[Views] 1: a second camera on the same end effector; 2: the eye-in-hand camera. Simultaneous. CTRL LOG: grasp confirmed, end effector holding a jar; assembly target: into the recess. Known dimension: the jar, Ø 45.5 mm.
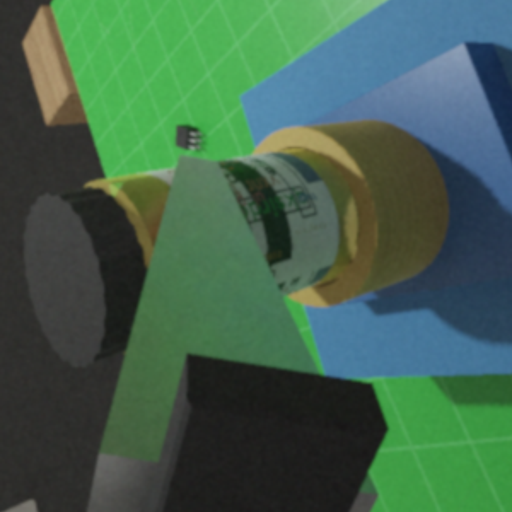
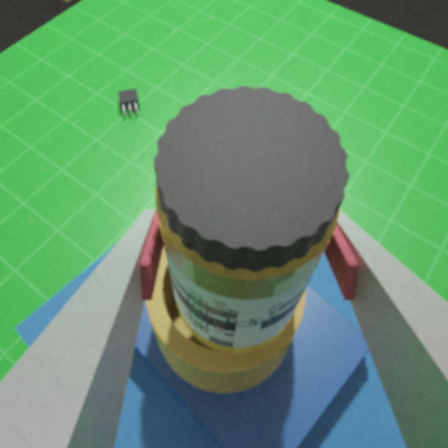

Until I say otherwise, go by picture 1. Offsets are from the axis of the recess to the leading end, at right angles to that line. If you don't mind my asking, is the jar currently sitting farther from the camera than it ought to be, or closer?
closer
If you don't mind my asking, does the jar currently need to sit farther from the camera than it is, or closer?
farther
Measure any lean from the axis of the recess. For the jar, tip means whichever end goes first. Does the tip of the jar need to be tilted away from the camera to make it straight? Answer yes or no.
no
